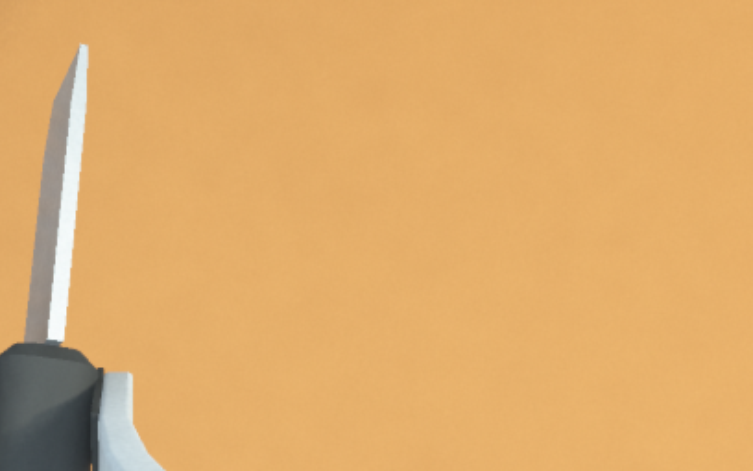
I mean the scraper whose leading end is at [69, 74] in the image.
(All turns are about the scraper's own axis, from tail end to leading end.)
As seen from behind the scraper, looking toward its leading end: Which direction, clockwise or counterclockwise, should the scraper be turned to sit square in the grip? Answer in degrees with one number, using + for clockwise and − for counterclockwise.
-15.8
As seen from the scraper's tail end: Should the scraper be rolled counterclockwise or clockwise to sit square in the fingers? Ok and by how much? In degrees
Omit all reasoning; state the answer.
Counterclockwise, 15.8°
